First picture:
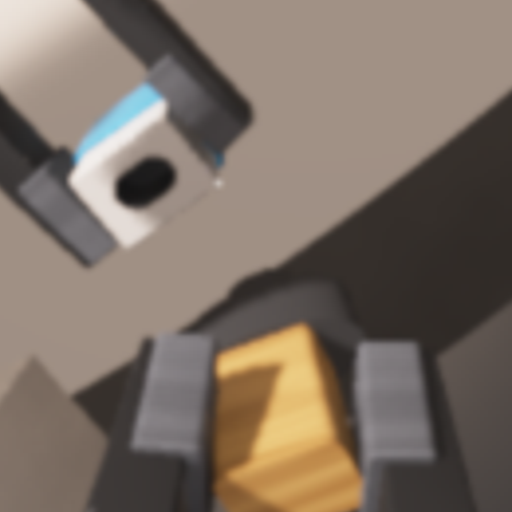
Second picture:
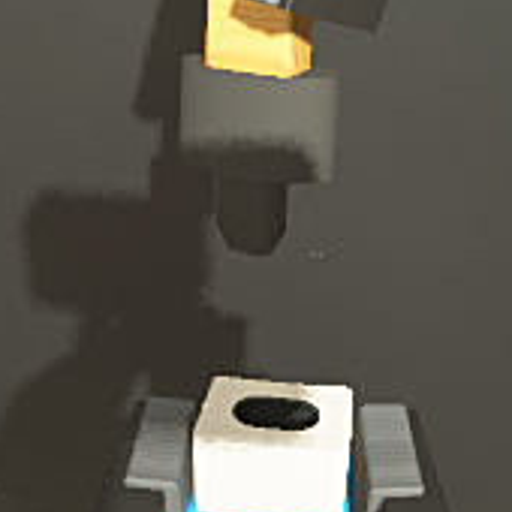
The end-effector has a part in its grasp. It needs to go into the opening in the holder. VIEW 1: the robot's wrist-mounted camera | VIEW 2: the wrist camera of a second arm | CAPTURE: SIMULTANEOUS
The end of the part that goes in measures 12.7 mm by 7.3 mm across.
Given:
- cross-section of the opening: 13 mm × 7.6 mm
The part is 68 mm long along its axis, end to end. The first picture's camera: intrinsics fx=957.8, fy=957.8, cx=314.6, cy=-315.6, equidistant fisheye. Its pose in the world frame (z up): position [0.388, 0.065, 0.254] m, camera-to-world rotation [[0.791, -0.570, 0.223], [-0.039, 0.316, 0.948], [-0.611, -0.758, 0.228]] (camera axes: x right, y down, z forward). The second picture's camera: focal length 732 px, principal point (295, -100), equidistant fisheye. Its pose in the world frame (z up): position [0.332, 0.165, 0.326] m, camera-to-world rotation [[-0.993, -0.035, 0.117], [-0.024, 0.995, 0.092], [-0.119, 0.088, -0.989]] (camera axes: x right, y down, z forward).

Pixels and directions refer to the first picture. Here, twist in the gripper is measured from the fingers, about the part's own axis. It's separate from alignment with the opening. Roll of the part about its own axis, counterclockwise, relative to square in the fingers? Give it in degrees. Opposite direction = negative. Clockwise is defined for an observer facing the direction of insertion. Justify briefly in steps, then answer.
Across its tip, its midline runs from (239, 291) to (282, 274)
Square in the fingers, that would run from (237, 282) to (284, 283)
So it's rolled about 25° counterclockwise
So: 25
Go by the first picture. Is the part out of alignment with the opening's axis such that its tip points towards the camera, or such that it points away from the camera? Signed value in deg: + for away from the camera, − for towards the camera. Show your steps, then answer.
If it were straight, the part would be seen about 23° from end-on
It's seen about 24° from end-on
Its back end leans 24 - 23 = 1° away from the camera, so its tip points towards the camera
So: -1
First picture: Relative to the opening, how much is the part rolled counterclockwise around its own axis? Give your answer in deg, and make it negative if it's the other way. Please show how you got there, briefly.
Across its tip, its midline runs from (239, 291) to (282, 274)
Matched to the opening, that would run from (242, 295) to (279, 270)
So it's rolled about 15° clockwise
So: -15
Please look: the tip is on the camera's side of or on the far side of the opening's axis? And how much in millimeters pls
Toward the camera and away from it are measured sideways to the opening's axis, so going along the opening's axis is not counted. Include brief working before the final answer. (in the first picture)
The first picture: tip at (260, 283), opening at (144, 183)
The second picture: tip at (250, 248), opening at (276, 413)
Let g be the gap along the axis, d the offset away from the first picture's camera, and s the offset to the right in the first picture
s ≈ 22.1 mm
In the first picture it looks 13.6 mm out along the axis: 0.29 g + 0.94 d - 0.19 s = 13.6
In the second picture it looks 30.2 mm out along the axis: 0.78 g + 0.44 d + 0.46 s = 30.2
Solving: g = 18.2 mm, d = 13.3 mm
So: 13.3 mm to the far side
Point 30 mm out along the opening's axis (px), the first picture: (132, 232)
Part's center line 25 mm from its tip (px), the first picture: (269, 343)
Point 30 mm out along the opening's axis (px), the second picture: (282, 255)
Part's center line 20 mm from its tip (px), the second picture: (254, 145)
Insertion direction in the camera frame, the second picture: [-0.04, 1.00, -0.02]
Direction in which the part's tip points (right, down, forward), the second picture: [-0.05, 1.00, -0.03]
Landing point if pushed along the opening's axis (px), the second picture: (248, 332)
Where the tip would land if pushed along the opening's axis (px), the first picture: (255, 249)
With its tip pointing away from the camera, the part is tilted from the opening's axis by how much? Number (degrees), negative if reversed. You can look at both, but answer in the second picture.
-1
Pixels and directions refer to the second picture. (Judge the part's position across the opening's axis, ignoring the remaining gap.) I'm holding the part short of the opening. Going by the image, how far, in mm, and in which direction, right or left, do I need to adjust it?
5.2 mm, right
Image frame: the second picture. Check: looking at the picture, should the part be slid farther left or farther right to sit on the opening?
Farther right
